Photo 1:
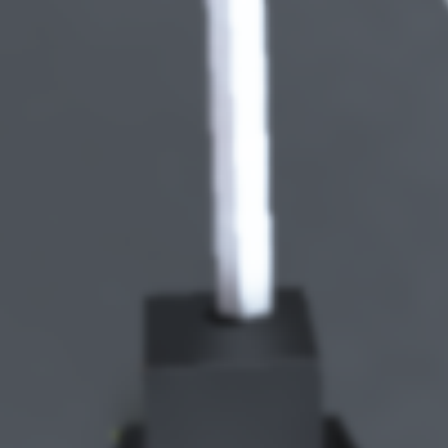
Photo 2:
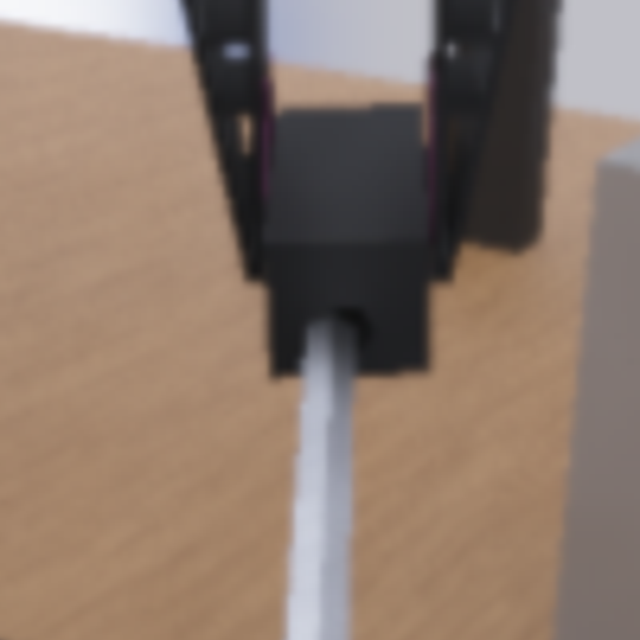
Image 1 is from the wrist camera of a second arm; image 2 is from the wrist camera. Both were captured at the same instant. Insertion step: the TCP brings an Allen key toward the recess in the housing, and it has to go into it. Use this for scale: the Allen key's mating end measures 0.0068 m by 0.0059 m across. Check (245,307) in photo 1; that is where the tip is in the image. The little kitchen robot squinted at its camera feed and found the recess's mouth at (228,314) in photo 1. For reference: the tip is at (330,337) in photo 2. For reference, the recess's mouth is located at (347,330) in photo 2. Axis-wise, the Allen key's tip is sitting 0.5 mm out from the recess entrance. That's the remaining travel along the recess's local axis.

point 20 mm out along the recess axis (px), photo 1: (222,162)
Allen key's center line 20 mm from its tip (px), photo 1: (240,154)
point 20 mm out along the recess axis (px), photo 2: (345,414)
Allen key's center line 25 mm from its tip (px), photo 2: (325,452)
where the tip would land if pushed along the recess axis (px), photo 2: (330,335)
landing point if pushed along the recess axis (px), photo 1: (245,310)
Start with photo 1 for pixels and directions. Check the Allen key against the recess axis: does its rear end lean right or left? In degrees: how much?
0.3 deg right
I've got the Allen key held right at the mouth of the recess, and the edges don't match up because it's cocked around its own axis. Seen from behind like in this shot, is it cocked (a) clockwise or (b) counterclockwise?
b
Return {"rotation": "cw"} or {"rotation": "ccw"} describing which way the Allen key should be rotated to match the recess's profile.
{"rotation": "cw"}
